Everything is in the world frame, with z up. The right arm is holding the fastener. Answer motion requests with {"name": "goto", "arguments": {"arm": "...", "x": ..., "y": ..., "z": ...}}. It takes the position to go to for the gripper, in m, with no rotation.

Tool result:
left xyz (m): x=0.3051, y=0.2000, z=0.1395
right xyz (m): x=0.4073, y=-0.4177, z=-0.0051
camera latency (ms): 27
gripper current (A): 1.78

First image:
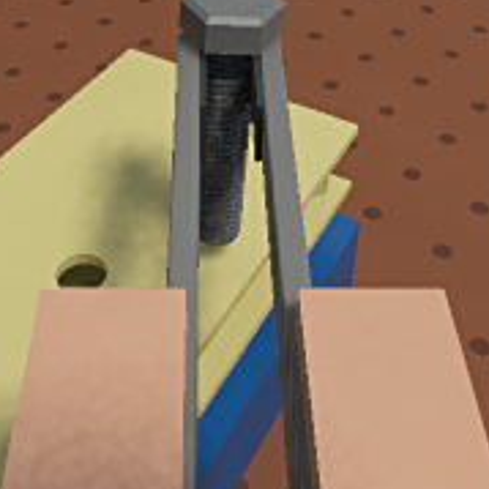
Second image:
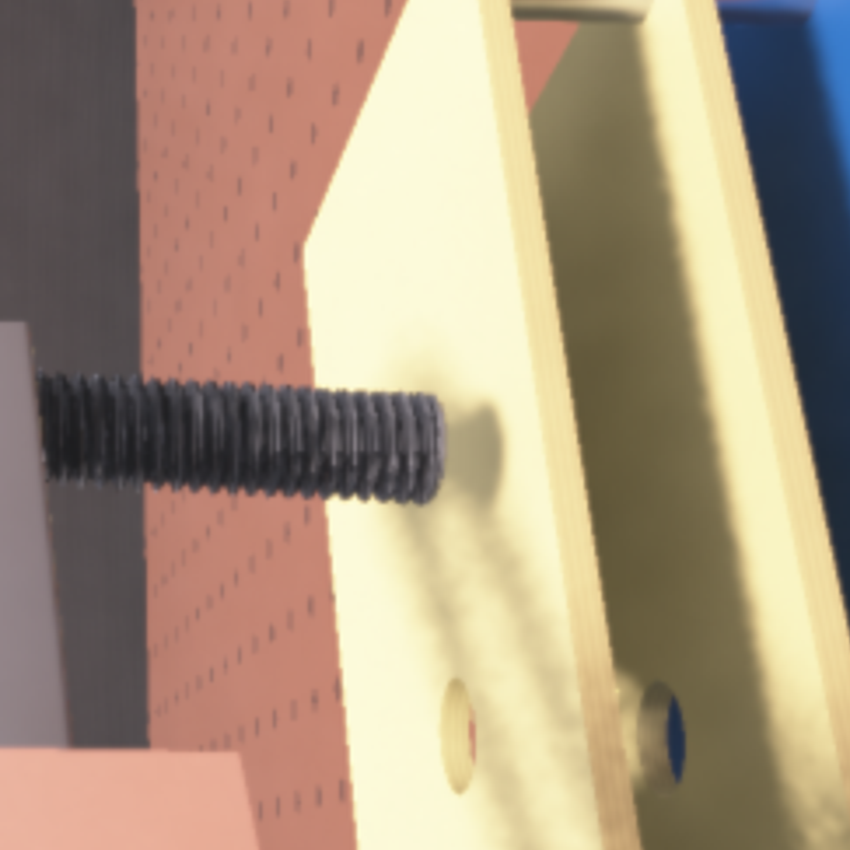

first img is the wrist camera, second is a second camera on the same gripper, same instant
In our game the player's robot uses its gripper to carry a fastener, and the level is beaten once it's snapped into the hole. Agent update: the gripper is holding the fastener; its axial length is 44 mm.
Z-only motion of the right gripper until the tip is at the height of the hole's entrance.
{"name": "goto", "arguments": {"arm": "right", "x": 0.4073, "y": -0.4177, "z": -0.0099}}
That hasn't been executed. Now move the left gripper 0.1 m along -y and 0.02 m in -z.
{"name": "goto", "arguments": {"arm": "left", "x": 0.3051, "y": 0.1000, "z": 0.1195}}
